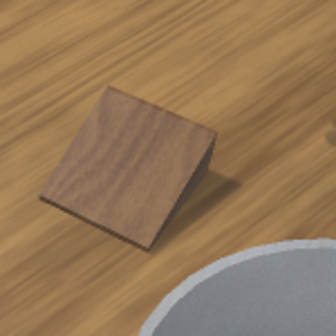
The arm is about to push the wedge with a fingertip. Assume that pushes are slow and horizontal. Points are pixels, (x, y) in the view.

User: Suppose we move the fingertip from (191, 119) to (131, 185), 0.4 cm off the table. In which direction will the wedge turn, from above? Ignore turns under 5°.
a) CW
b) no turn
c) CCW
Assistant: a
